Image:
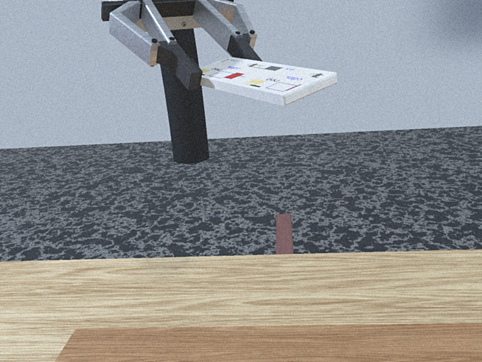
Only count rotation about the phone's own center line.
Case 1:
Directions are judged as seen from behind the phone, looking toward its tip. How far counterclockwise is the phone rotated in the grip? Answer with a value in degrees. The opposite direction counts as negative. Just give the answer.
-10

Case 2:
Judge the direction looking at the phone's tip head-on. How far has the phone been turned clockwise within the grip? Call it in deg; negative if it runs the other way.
-10

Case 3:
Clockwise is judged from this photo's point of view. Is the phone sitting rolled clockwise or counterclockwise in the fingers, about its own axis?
Counterclockwise
